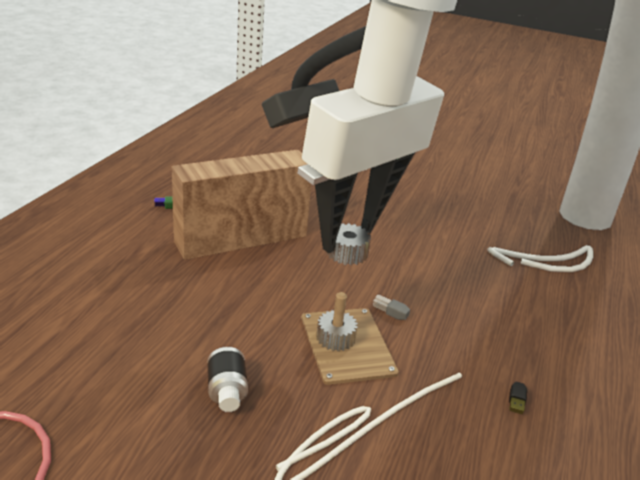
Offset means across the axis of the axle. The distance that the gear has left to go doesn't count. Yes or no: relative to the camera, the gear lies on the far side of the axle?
Yes
